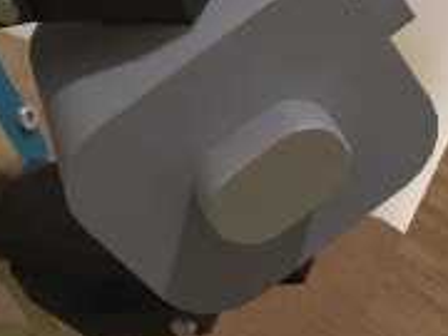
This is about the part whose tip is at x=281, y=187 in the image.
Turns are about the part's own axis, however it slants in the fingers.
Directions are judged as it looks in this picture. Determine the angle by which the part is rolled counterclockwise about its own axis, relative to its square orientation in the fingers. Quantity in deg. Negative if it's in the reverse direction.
15
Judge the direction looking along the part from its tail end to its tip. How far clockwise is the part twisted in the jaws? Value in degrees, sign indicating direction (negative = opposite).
15
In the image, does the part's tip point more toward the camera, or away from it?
toward
